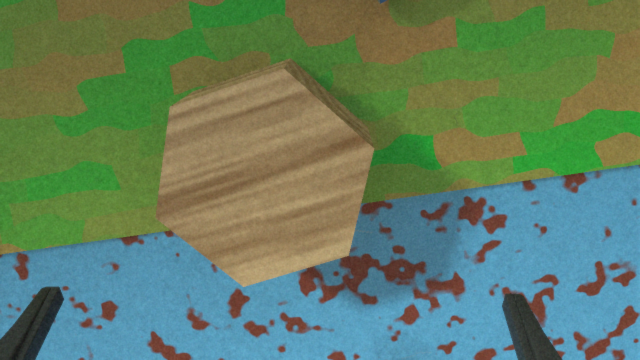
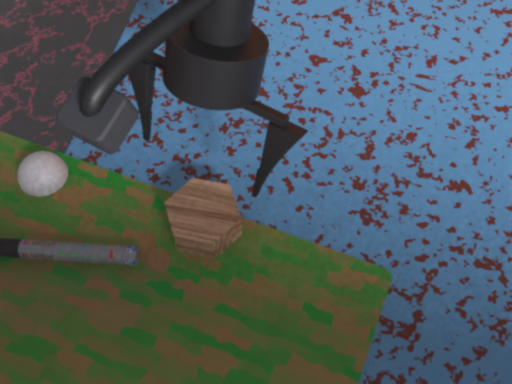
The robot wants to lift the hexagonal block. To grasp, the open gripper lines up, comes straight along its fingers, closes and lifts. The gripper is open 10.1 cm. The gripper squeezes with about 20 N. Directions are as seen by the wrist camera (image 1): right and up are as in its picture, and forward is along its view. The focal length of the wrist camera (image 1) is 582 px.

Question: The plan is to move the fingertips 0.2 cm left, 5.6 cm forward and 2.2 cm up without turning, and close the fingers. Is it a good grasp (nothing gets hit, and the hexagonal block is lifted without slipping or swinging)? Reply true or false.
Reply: true
